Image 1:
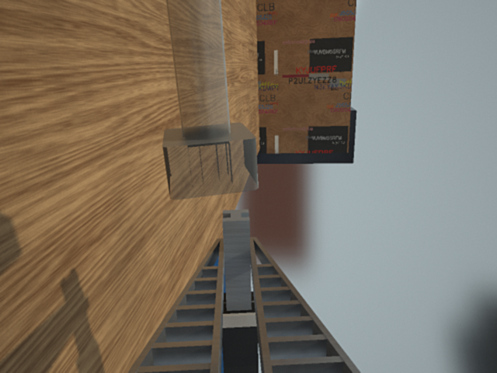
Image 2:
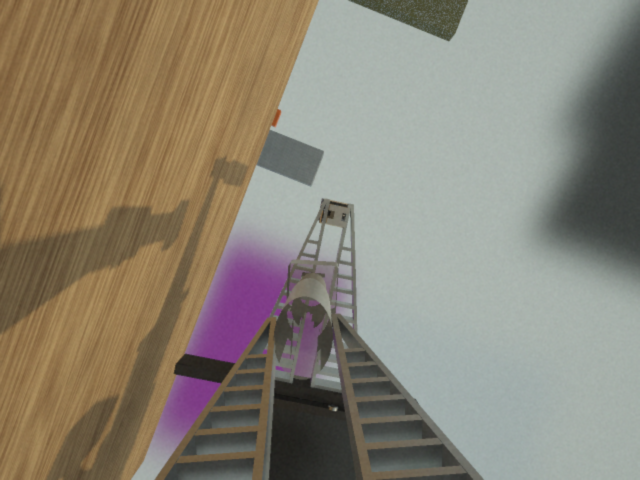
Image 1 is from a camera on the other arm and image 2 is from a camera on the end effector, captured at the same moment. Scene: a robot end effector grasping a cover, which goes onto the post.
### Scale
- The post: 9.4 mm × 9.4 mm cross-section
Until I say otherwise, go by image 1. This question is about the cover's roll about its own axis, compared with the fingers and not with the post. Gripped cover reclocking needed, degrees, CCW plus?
+6°
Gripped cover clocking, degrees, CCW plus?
-6°
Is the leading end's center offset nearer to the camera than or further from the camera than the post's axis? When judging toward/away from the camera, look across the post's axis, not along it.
Nearer
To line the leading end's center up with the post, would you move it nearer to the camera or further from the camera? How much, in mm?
Further, 29.9 mm
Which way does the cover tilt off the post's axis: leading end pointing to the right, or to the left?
Right
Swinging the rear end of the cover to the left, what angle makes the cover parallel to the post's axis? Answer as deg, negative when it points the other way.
-2
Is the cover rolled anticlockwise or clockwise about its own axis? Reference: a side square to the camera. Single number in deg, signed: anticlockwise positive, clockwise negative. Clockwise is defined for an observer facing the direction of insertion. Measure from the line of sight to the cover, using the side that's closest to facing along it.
4
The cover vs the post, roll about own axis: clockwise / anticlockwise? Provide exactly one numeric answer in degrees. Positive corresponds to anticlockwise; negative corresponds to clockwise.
8
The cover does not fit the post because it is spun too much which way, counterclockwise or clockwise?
counterclockwise
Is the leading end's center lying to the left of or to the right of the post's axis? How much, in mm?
Left, 6.8 mm
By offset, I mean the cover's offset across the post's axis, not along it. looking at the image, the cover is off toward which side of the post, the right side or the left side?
the left side
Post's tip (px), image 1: [235, 215]
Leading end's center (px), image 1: [211, 181]
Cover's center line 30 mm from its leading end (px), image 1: [198, 54]
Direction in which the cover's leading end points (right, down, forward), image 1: [0.05, 0.93, 0.36]
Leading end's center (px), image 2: [313, 283]
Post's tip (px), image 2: [338, 216]
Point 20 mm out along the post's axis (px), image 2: [340, 217]
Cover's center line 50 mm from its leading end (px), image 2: [307, 313]
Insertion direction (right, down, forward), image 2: [-0.02, -0.09, 1.00]
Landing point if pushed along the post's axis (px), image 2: [312, 274]
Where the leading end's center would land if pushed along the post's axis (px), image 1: [215, 261]
